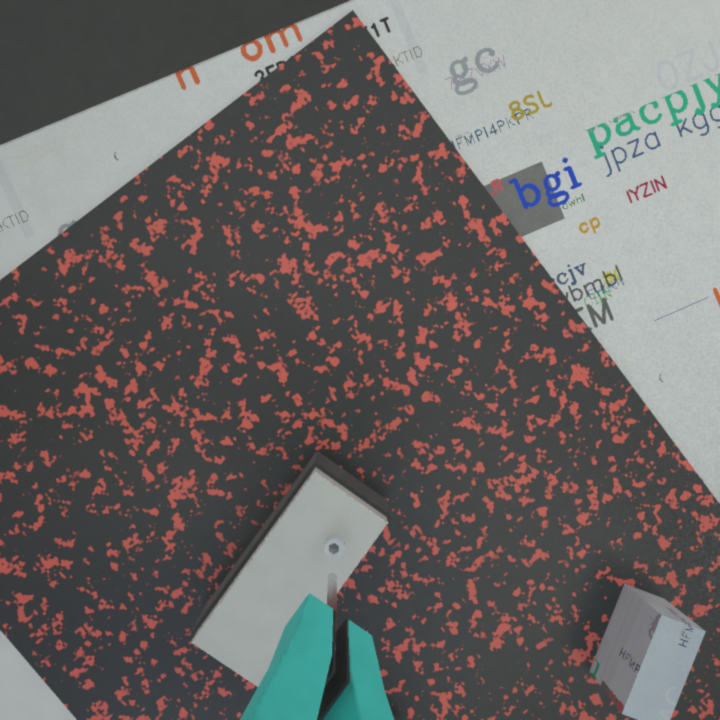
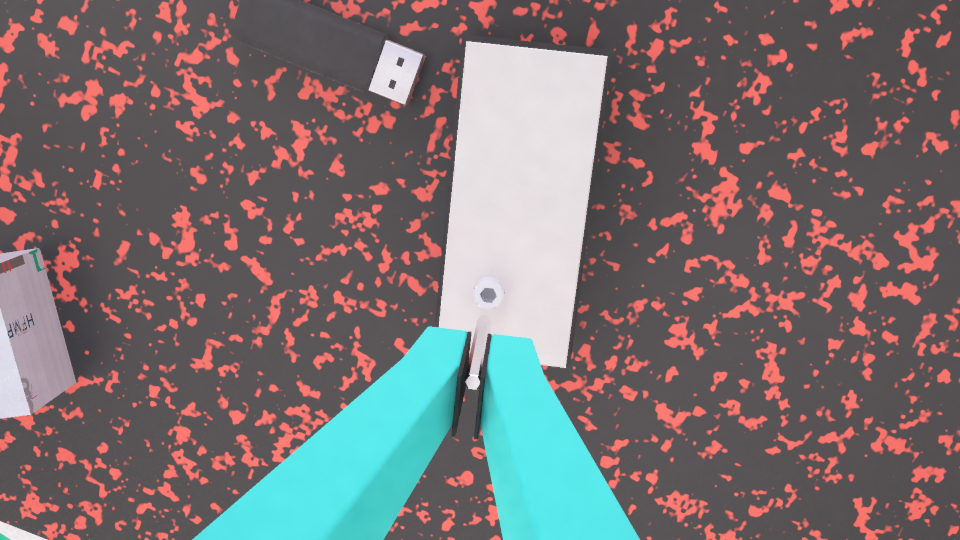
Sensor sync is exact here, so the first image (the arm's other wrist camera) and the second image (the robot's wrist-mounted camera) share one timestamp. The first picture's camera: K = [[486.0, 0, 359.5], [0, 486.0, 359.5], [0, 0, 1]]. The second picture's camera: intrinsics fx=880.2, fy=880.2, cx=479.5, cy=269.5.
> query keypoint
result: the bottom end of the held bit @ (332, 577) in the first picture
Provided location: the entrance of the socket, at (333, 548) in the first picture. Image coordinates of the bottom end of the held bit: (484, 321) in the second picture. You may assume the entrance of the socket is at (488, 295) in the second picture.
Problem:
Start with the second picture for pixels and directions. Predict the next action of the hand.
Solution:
It's lined up and straight, so guide it straight in.
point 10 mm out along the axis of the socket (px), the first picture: (333, 561)
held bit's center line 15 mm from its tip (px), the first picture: (331, 602)
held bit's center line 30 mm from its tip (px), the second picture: (475, 369)
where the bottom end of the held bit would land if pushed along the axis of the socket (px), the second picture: (489, 295)
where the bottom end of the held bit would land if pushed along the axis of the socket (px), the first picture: (333, 548)
